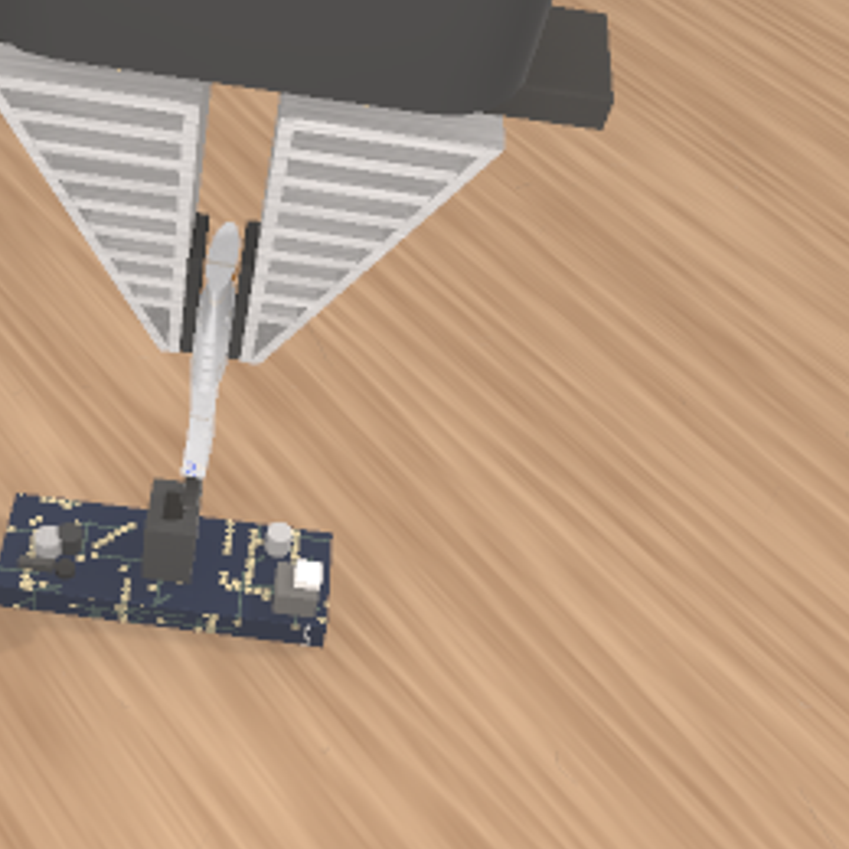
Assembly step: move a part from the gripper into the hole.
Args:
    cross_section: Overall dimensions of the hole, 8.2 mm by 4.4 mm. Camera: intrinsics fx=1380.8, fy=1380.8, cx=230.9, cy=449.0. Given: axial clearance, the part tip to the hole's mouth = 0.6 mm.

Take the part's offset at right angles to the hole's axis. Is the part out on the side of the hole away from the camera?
Yes
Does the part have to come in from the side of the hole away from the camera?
Yes
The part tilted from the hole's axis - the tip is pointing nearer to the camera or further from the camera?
Further
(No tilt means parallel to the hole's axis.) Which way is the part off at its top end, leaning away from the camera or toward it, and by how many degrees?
Toward the camera, 7.7°
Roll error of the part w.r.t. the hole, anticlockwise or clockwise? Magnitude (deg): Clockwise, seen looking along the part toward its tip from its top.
Can't tell exactly from this view: somewhere between 18.0° clockwise and 11.0° anticlockwise. I'd look again from closer, or from another side.
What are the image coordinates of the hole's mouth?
(174, 506)
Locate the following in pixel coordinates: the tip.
(191, 496)
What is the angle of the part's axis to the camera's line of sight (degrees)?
32.7°
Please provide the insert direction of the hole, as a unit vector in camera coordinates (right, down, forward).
[-0.09, 0.67, 0.74]
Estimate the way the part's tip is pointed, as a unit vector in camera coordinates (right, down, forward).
[-0.09, 0.56, 0.82]
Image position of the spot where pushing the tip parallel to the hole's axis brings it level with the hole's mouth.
(191, 497)
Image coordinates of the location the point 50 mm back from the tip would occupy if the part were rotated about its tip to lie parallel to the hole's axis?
(209, 325)
